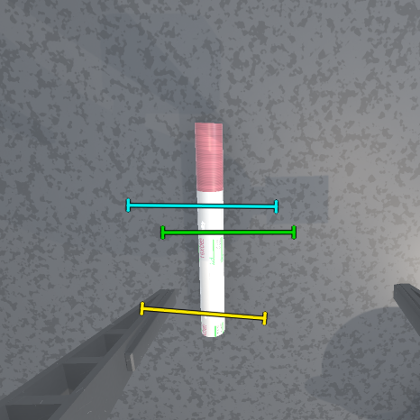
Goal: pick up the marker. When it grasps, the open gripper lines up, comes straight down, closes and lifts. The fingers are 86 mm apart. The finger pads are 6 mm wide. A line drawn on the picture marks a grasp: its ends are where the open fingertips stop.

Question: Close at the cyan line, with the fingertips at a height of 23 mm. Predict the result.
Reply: The fingers miss it, and close on air.
